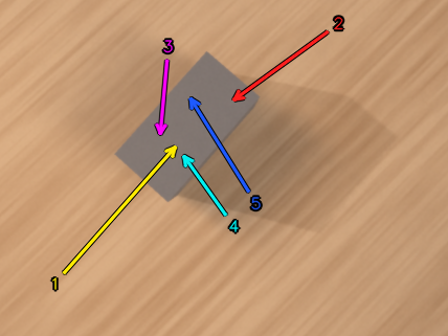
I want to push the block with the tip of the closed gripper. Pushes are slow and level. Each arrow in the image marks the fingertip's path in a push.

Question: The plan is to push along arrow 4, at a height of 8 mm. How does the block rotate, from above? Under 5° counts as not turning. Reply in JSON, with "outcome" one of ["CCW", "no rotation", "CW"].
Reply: {"outcome": "CW"}
